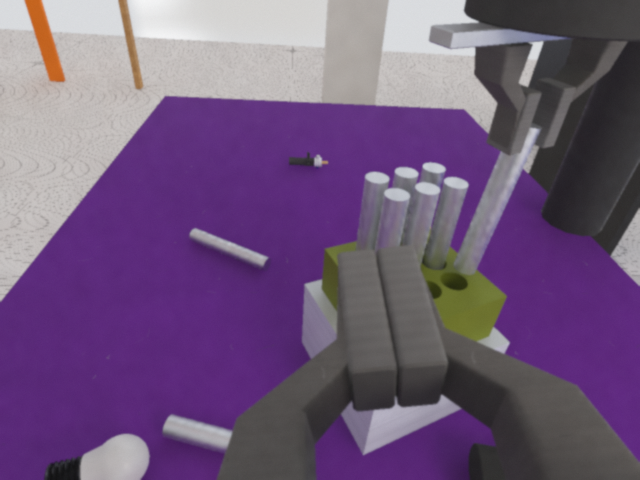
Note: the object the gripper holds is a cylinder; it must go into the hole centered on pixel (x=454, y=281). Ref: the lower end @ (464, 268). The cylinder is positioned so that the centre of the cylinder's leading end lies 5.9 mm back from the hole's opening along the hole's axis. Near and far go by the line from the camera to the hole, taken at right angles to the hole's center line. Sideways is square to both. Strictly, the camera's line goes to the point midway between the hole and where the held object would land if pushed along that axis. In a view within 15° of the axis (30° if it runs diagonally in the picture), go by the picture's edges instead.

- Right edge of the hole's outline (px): (467, 285)
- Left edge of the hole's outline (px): (440, 276)
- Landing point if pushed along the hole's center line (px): (461, 275)
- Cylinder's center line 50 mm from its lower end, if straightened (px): (489, 195)
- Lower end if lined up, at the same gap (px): (456, 273)

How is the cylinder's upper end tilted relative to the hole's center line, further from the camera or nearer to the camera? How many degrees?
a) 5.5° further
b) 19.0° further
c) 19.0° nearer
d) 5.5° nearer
a

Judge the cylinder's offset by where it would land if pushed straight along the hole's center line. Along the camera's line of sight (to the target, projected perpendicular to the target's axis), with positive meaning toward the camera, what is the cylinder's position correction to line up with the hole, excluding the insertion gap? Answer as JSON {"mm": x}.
{"mm": 7.7}

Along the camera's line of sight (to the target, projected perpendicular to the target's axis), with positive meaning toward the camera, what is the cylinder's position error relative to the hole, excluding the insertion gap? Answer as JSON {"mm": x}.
{"mm": -7.7}

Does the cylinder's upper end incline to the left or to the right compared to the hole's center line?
Right

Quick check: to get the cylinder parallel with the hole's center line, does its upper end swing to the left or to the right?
Left
